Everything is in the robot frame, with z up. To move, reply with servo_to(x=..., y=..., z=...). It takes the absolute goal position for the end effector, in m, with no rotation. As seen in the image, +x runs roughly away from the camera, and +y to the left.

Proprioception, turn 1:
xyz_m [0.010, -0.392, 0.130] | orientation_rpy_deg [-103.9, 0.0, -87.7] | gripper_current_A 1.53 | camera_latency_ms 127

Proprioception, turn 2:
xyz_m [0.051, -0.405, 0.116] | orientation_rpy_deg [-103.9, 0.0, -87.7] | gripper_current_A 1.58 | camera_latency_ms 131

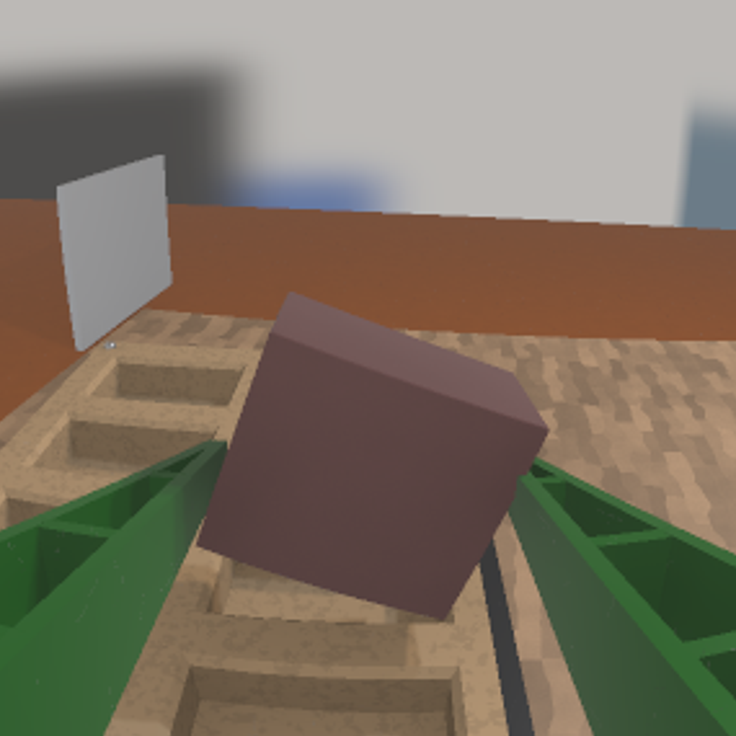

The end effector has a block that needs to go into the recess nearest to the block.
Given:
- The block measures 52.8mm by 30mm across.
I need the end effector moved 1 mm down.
servo_to(x=0.051, y=-0.405, z=0.115)
